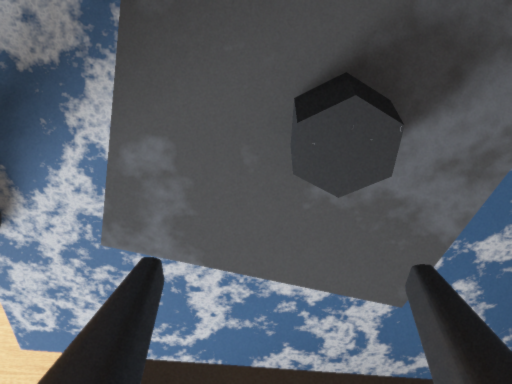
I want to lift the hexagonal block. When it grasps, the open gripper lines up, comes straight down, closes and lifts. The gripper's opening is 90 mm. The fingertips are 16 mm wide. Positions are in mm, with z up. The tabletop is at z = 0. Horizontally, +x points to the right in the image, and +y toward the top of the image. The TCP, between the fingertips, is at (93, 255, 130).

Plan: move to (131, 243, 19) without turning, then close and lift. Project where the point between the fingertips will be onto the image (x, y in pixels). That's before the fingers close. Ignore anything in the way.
(341, 146)

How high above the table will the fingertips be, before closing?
19 mm

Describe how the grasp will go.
It's held firmly, and lifts cleanly.
